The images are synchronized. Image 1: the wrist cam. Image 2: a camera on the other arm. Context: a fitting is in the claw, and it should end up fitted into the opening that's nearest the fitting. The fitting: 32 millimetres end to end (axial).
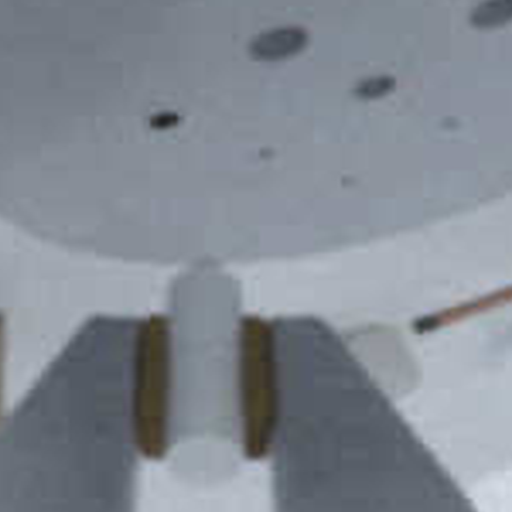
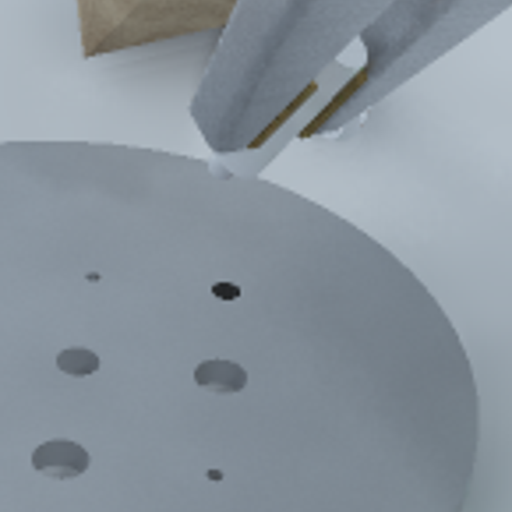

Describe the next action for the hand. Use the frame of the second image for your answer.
Swing the fitting's tail end 29° left and 15° away from the camera, pivoting on its tip. Move the fitting 3.1 mm right and 0.7 mm towards the camera. Then push it straight in.
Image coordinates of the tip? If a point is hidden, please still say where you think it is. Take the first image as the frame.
[204, 270]
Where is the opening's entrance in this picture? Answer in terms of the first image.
[164, 120]
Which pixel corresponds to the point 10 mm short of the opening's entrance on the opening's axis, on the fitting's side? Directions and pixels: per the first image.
[177, 186]
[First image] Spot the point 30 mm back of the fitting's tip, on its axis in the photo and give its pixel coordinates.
[204, 445]
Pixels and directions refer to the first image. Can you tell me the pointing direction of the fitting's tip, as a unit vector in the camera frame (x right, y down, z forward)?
[0.00, -0.43, 0.90]
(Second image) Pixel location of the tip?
[219, 169]
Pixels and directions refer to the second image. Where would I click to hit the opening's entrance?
[225, 291]
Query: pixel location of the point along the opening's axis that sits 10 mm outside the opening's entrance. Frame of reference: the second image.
[232, 236]
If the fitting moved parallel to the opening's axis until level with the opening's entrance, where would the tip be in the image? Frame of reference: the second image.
[206, 285]
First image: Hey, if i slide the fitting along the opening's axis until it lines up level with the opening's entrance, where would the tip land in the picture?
[177, 128]
